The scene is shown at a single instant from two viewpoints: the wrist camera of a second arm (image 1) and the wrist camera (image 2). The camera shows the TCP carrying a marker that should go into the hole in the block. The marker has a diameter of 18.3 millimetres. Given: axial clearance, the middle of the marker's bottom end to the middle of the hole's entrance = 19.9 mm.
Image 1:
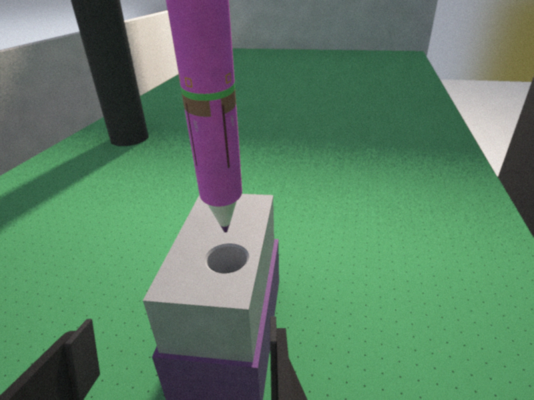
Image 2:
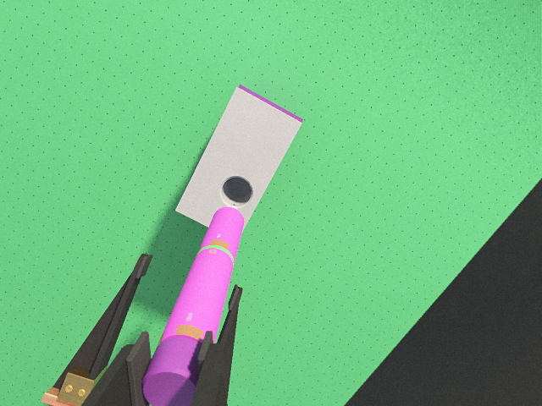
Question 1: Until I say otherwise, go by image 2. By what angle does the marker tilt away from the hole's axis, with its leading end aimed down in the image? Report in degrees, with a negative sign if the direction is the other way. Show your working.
Leading end at (233, 205)
50 mm back along its center line: (221, 242)
If it were straight, that would be at (224, 229)
The difference has a component of 13.1 px down in the image
At about 1.83 px/mm, that's 13.1 / 1.83 = 7.2 mm
Its back end leans asin(7.2 / 50) = 8° that way, so its leading end points up in the image
Final answer: -8

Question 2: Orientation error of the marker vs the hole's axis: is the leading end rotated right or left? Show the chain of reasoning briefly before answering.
Leading end at (233, 205)
50 mm back along its center line: (221, 242)
If it were straight, that would be at (224, 229)
The difference has a component of 3.3 px left
At about 1.93 px/mm, that's 3.3 / 1.93 = 1.7 mm
Its back end leans asin(1.7 / 50) = 2° that way, so its leading end points right
Final answer: right

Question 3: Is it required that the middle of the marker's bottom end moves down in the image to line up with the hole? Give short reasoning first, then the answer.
Leading end at (233, 205), hole at (236, 192)
Gap along the axis ≈ 19.9 mm
Pushed straight in, it lands at (236, 198)
Its miss has a component of 6.0 px down in the image
Scale that way ≈ 1.42 px/mm
Offset = 6.0 / 1.42 = 4.2 mm
Final answer: no
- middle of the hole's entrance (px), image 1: (226, 257)
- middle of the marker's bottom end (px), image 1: (225, 231)
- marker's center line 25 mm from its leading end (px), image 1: (220, 190)
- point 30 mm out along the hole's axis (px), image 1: (221, 209)
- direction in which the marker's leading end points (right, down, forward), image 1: [0.01, 0.75, 0.66]
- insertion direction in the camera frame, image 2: [0.01, -0.24, 0.97]
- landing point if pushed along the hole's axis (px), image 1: (229, 262)

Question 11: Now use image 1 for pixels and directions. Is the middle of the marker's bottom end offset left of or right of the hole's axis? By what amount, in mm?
0.9 mm right
